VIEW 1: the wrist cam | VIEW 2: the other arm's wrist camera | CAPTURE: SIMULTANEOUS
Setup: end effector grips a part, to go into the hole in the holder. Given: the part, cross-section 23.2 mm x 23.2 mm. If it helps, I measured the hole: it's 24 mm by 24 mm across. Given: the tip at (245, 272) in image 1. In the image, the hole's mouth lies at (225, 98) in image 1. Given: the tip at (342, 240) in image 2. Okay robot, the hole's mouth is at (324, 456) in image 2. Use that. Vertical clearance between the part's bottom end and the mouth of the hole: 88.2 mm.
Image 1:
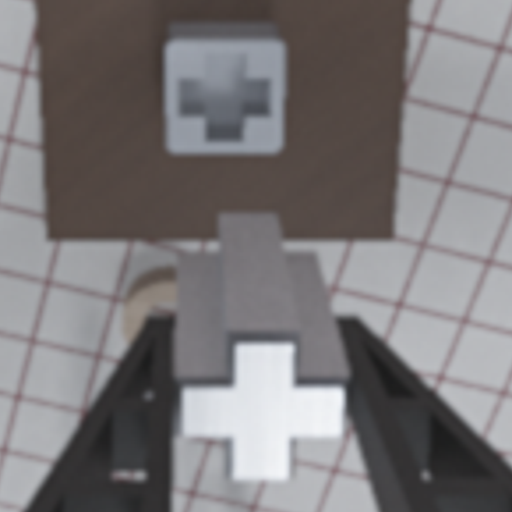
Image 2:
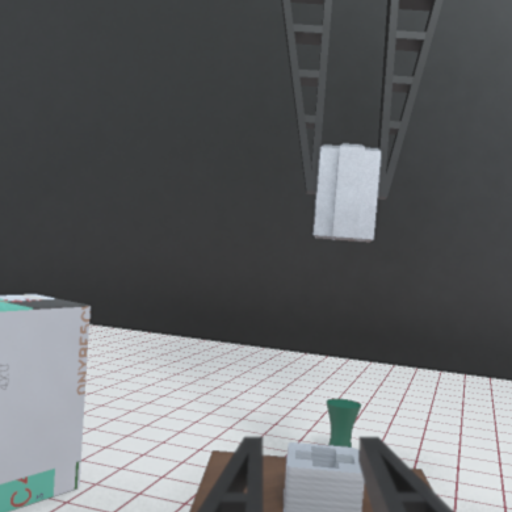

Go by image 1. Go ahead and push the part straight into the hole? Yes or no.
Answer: Yes. It's lined up and straight, so slide it straight in.
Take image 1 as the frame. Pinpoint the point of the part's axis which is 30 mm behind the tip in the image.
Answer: (258, 383)
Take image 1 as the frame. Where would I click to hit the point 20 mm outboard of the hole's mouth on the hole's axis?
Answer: (228, 126)
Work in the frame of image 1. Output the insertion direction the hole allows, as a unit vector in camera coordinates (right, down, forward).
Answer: [0.00, -0.31, 0.95]
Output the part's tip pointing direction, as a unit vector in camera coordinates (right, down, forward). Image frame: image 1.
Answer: [0.00, -0.31, 0.95]
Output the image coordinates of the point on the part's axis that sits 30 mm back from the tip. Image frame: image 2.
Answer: (348, 164)
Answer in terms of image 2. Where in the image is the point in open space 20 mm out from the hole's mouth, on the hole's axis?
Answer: (328, 408)
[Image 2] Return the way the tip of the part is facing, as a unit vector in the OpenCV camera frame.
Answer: [-0.07, 0.99, 0.07]
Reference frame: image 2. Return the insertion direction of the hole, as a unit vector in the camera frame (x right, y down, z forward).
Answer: [-0.08, 1.00, 0.06]
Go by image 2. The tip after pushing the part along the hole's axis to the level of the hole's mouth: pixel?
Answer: (324, 457)
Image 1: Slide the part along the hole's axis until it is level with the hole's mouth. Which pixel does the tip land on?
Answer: (224, 98)
